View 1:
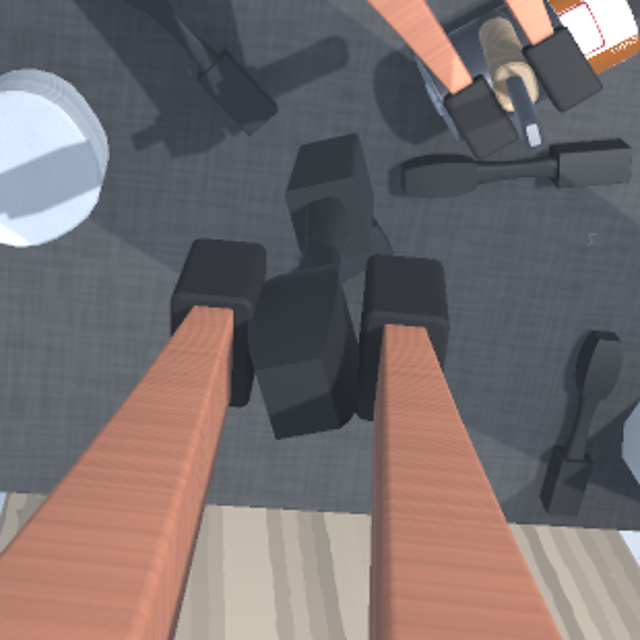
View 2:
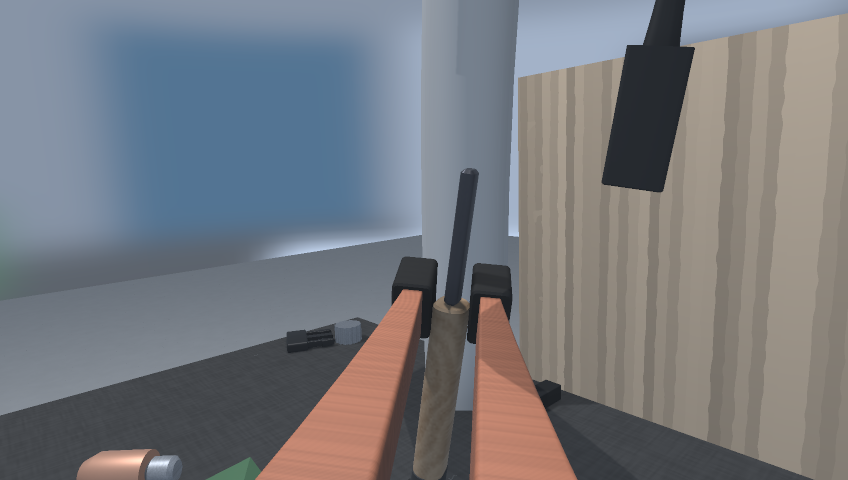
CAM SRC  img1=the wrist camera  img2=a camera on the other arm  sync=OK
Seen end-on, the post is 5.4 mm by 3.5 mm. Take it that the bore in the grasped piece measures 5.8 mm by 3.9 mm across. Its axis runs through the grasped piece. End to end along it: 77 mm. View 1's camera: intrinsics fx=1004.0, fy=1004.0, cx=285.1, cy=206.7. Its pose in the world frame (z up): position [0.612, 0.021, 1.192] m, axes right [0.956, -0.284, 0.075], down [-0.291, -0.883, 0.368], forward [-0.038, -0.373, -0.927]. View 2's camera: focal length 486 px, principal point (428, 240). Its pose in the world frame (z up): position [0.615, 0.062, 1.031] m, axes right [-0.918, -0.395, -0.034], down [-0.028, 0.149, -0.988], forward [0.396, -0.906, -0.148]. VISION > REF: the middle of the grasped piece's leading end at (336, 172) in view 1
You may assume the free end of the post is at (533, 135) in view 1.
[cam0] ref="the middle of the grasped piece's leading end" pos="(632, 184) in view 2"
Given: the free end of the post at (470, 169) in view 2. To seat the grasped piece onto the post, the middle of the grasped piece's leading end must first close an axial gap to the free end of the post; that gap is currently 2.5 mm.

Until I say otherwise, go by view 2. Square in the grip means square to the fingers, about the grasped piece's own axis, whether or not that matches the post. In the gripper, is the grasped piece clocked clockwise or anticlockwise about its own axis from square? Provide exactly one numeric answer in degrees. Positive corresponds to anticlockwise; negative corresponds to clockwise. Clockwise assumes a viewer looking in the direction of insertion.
19
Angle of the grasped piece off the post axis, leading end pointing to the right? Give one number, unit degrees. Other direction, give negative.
1
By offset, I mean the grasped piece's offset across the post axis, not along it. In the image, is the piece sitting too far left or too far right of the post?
Right
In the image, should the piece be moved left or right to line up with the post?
Left
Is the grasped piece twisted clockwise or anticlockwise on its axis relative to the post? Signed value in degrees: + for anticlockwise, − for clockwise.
-3
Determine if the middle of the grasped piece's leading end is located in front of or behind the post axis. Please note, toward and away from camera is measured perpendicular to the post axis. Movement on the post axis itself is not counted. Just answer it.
in front
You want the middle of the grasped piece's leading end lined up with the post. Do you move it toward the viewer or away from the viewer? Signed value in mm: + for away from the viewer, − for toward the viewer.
8.0
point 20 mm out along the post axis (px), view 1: (547, 173)
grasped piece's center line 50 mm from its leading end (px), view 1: (316, 292)
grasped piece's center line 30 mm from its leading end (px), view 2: (666, 19)
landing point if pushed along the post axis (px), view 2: (629, 197)
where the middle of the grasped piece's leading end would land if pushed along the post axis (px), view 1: (337, 167)
